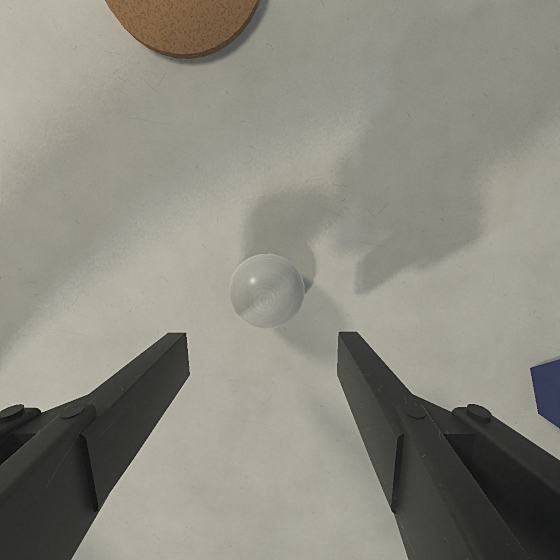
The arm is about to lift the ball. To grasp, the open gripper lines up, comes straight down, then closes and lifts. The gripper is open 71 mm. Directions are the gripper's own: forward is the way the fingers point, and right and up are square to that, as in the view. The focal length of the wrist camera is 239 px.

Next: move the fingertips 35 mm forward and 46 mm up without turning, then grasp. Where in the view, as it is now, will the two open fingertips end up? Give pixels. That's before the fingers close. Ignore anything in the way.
(205, 252) and (326, 251)

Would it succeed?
No
